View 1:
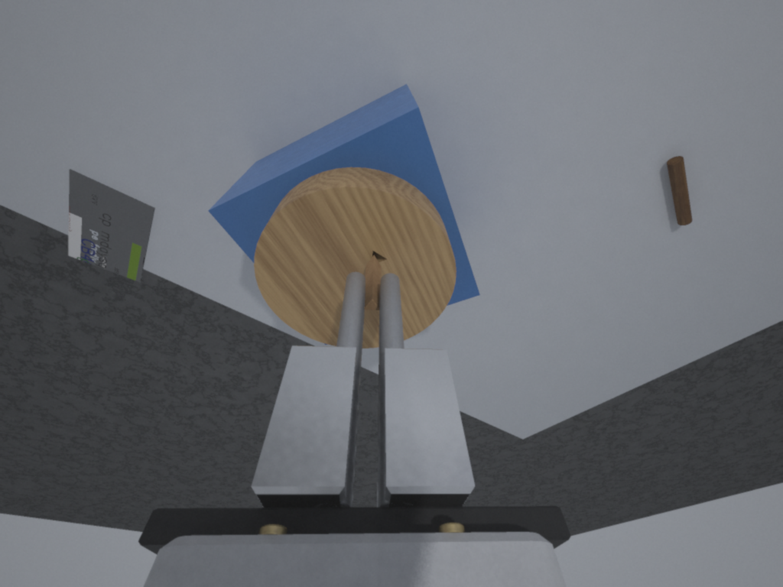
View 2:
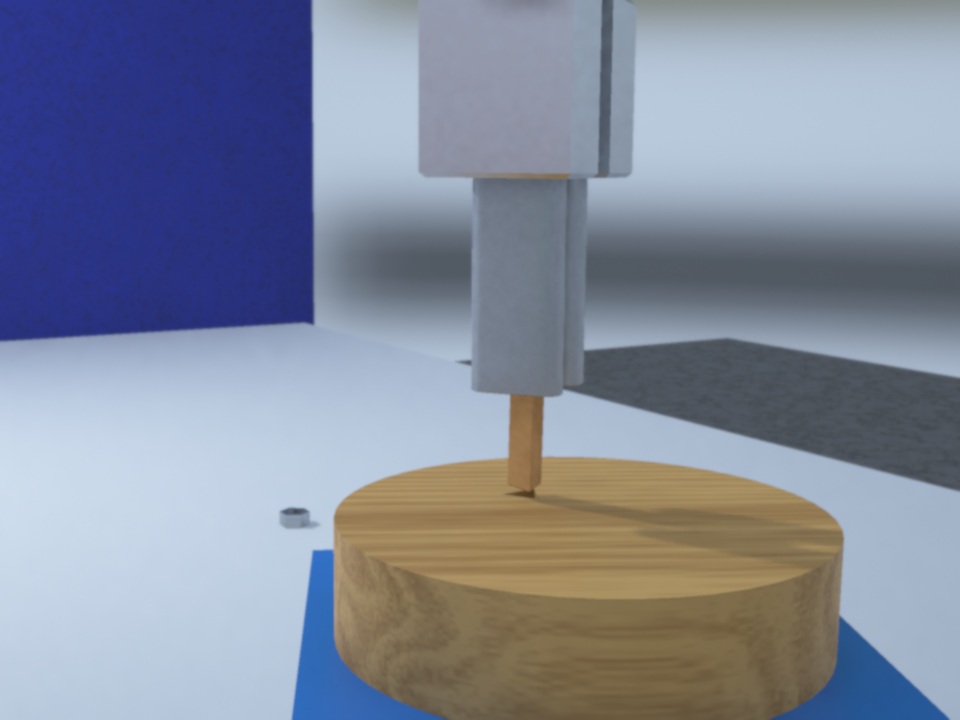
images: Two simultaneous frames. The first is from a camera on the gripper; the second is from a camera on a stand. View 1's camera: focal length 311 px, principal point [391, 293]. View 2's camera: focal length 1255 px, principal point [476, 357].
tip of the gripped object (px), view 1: [373, 261]
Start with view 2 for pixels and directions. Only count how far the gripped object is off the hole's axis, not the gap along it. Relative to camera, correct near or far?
Far
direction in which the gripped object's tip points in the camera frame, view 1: [-0.02, -0.65, 0.76]
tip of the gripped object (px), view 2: [526, 487]
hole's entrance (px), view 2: [525, 493]
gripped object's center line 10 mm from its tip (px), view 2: [527, 442]
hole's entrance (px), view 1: [377, 258]
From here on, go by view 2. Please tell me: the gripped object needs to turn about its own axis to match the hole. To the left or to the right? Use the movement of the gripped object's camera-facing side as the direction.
right
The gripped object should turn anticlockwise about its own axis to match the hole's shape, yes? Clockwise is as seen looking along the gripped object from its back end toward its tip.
yes
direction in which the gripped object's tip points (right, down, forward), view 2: [-0.02, 0.99, 0.16]
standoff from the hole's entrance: 2 mm
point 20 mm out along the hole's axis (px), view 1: [376, 283]
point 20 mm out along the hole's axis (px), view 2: [527, 403]
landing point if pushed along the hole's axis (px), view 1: [373, 259]
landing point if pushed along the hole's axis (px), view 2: [525, 496]
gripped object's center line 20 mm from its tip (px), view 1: [372, 288]
